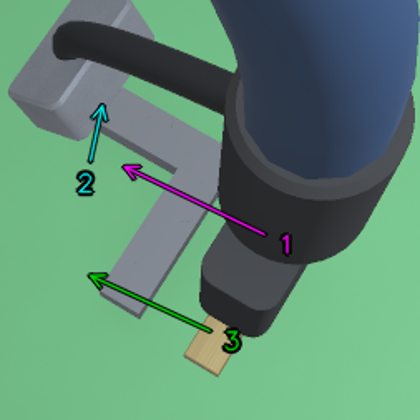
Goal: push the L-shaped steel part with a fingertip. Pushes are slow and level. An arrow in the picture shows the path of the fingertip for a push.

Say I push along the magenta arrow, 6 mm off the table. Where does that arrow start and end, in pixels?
From (264, 234) to (124, 166)

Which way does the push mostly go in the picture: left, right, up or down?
left

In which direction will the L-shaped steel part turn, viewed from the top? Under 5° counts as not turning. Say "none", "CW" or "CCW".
none
